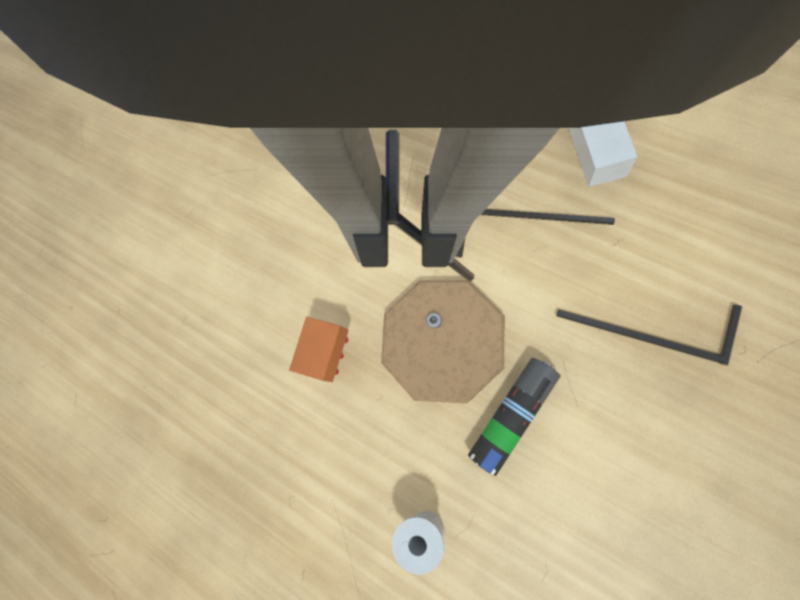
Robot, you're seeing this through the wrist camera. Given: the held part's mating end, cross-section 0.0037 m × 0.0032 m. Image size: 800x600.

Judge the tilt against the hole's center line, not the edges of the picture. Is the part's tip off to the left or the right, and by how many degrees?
The right, 13°
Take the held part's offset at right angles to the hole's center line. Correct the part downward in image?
Yes
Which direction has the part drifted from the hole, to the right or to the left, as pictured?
It has drifted to the right.
